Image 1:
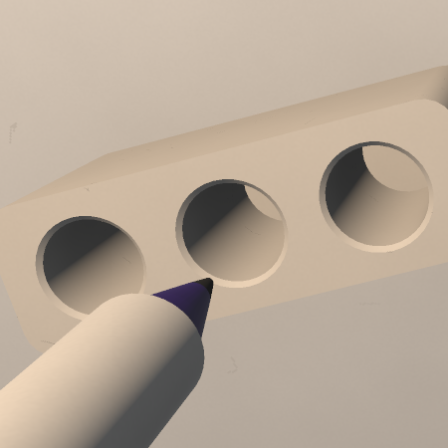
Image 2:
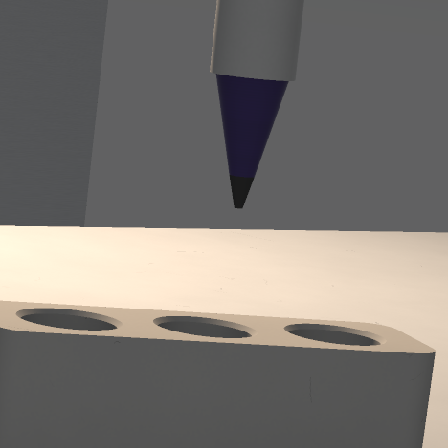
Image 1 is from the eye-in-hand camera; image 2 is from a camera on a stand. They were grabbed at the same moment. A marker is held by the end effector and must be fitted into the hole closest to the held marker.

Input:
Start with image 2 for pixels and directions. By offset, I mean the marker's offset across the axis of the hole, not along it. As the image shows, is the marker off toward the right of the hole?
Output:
Yes
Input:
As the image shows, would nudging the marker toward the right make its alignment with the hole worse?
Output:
Yes
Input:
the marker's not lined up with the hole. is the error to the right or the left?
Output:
to the right
